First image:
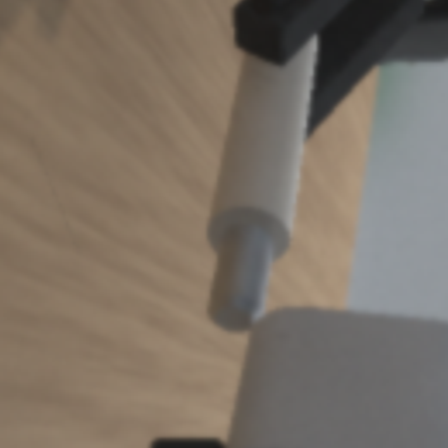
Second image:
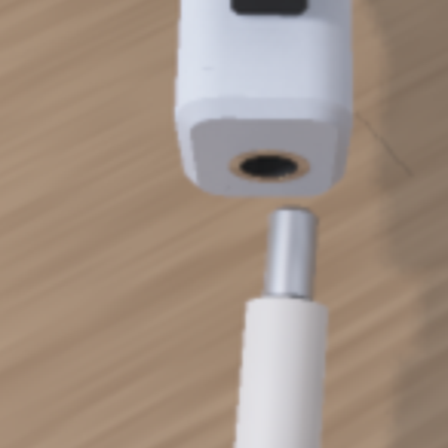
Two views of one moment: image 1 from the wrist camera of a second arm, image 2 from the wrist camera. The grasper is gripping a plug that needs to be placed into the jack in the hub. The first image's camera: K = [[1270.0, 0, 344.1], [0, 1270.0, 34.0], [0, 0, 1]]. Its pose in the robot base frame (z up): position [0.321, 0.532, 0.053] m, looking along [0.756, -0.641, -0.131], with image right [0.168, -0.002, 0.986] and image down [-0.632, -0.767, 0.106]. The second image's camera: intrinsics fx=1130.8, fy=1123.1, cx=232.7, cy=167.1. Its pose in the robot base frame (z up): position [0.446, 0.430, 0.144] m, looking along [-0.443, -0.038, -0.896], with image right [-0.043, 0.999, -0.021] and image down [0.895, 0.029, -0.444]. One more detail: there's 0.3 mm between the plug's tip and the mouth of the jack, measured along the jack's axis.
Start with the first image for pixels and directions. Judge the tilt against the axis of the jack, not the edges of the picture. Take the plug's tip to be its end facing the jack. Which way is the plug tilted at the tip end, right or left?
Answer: Right

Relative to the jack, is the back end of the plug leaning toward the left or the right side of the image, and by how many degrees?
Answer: Toward the left side, 3 degrees

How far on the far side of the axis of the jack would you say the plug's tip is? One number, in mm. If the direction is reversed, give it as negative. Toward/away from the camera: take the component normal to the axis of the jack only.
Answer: -1

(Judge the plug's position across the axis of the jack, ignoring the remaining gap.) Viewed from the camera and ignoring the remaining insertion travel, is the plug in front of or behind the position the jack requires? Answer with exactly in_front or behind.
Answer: in_front

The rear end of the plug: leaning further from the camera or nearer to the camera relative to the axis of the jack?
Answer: further

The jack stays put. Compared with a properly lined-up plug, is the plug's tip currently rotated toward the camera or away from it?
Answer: The tip is rotated 4° toward the camera.
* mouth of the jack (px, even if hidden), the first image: [352, 352]
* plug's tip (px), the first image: [234, 320]
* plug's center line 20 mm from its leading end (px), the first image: [258, 176]
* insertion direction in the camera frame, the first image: [-0.12, 0.65, -0.75]
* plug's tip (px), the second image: [294, 211]
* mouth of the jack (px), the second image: [269, 166]
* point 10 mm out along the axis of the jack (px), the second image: [267, 259]
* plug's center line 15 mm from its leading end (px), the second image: [284, 344]
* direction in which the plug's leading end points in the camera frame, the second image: [0.09, -0.93, 0.35]
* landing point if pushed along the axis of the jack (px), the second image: [294, 208]
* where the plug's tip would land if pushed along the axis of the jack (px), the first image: [233, 322]

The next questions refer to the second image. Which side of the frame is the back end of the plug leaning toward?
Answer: Left

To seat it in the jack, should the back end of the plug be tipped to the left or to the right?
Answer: right

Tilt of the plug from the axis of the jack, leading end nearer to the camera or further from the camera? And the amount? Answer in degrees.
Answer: 3° nearer

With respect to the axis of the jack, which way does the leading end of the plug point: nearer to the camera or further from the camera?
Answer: nearer
